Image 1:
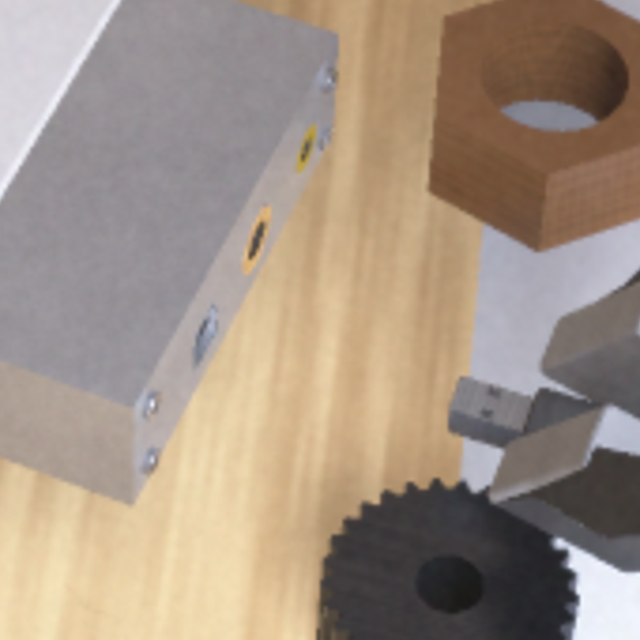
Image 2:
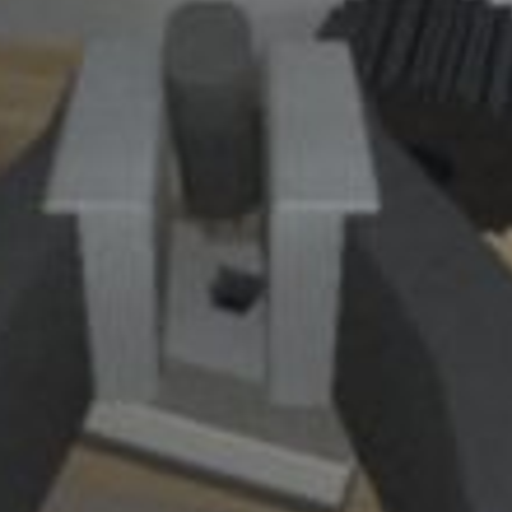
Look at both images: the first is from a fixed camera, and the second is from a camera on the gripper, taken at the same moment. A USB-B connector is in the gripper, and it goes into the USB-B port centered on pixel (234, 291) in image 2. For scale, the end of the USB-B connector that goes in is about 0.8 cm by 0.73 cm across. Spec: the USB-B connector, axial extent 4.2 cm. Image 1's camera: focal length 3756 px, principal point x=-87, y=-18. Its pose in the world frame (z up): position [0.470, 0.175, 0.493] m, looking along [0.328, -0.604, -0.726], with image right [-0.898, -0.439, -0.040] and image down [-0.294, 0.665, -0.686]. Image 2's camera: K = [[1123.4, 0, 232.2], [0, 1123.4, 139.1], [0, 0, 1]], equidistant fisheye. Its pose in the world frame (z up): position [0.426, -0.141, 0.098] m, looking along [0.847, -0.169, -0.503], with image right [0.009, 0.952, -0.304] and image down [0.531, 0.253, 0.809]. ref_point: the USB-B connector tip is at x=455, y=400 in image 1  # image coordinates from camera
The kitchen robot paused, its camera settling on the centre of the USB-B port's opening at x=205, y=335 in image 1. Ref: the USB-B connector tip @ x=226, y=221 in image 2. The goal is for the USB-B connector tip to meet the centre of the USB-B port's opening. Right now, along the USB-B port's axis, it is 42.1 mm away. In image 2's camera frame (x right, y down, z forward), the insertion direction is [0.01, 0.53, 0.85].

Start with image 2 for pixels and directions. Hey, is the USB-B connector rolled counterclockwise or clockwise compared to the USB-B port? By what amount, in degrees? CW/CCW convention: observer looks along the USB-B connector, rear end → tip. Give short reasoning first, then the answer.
Across its tip, its midline runs from x=198, y=222 to x=255, y=221
Matched to the USB-B port, that would run from x=200, y=214 to x=254, y=228
So it's rolled about 18° counterclockwise
Answer: counterclockwise, 18°

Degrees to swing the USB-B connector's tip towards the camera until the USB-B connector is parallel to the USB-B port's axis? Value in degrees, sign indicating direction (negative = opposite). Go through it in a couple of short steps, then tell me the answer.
If it were straight, the USB-B connector would be seen about 28° from end-on
It's seen about 28° from end-on
Its rear end leans 28 - 28 = 0°
Answer: 0

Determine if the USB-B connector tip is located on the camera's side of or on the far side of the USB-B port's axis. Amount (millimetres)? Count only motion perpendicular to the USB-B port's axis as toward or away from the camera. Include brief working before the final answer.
Image 2: tip at x=226, y=221, USB-B port at x=234, y=291
Image 1: tip at x=455, y=400, USB-B port at x=205, y=335
Let g be the gap along the axis, d the offset away from image 2's camera, and s the offset to the right in image 2
s ≈ -0.9 mm
In image 2 it looks 9.8 mm out along the axis: 0.41 g + 0.91 d = 9.8
In image 1 it looks 39.2 mm out along the axis: 0.97 g + 0.22 d - 0.07 s = 39.2
Solving: g = 42.2 mm, d = -8.3 mm
Answer: camera's side, 8.3 mm
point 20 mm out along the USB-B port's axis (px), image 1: x=323, y=376
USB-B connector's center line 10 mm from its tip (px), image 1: x=518, y=420
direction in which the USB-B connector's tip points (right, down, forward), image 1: [-0.91, -0.26, 0.32]
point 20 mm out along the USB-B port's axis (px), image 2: x=233, y=240
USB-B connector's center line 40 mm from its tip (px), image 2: x=208, y=54
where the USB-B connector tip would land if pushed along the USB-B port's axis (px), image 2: x=230, y=334
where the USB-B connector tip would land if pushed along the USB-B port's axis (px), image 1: x=201, y=311

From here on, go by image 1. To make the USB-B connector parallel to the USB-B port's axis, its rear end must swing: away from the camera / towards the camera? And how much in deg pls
0°

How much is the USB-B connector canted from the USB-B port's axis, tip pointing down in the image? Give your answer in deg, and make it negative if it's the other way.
2
